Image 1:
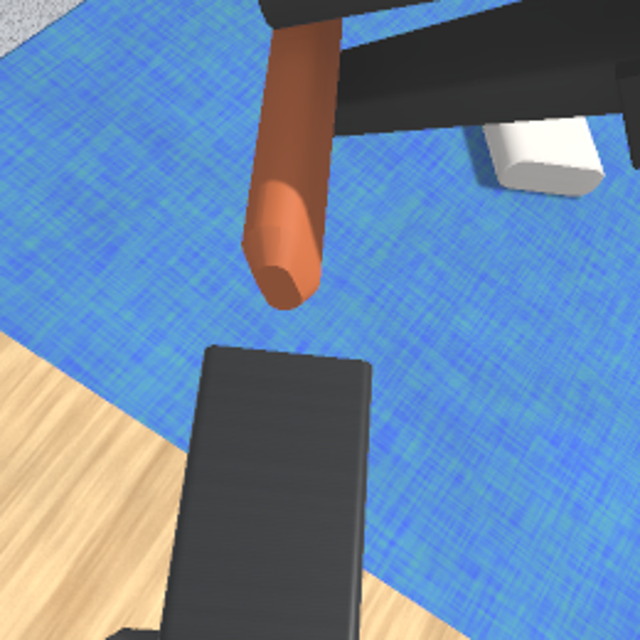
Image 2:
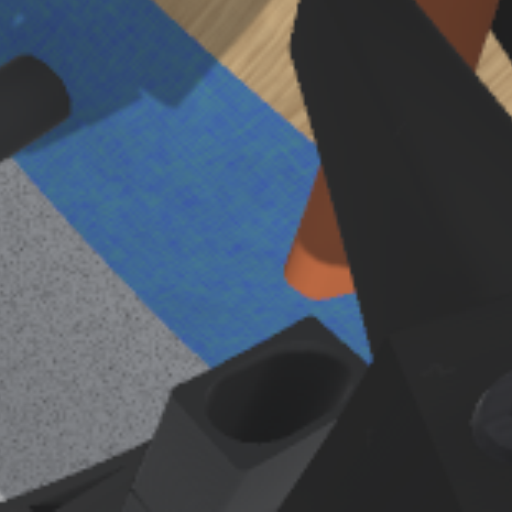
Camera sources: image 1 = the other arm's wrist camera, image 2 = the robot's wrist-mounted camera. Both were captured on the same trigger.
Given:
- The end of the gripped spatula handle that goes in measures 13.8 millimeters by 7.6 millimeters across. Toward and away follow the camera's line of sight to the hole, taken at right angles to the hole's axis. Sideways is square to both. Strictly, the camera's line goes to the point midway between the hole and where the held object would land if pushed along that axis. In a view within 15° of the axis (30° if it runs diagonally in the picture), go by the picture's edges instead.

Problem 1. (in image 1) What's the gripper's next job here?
Turn the gripped spatula handle 23 degrees counterclockwise, as seen from its back end. Move the gripped spatula handle 3.9 mm to the near side. Then guide it straight in.
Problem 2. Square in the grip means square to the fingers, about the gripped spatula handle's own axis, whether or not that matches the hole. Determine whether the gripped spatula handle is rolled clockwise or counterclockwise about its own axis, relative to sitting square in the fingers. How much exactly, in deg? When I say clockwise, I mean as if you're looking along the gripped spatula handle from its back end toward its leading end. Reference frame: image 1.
0 degrees
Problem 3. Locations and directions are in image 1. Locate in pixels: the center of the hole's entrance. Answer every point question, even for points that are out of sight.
(282, 419)
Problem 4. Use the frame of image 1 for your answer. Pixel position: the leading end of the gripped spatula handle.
(278, 288)
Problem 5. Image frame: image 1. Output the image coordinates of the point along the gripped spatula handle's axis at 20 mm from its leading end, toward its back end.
(291, 174)
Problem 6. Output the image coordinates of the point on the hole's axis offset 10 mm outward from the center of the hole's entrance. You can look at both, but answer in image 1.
(290, 347)
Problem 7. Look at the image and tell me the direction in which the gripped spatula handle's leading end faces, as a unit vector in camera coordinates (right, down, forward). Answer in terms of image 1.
[-0.04, 0.78, -0.63]
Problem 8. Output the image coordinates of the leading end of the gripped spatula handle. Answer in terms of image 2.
(333, 282)
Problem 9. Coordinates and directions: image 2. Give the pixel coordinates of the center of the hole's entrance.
(280, 390)
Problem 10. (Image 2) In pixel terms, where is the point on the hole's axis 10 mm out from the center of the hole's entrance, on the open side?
(297, 355)
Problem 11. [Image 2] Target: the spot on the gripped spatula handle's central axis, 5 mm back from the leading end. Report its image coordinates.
(343, 260)
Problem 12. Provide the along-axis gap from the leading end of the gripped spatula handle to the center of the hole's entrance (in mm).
21.9
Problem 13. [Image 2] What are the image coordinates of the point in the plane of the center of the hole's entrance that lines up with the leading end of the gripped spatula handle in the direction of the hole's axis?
(294, 367)
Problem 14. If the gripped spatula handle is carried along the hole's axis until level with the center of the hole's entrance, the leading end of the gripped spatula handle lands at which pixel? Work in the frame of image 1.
(261, 437)
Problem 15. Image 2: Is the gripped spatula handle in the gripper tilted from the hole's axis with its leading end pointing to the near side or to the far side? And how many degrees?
0 degrees
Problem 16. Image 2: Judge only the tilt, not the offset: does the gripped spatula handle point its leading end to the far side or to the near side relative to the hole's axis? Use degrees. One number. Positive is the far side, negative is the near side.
0
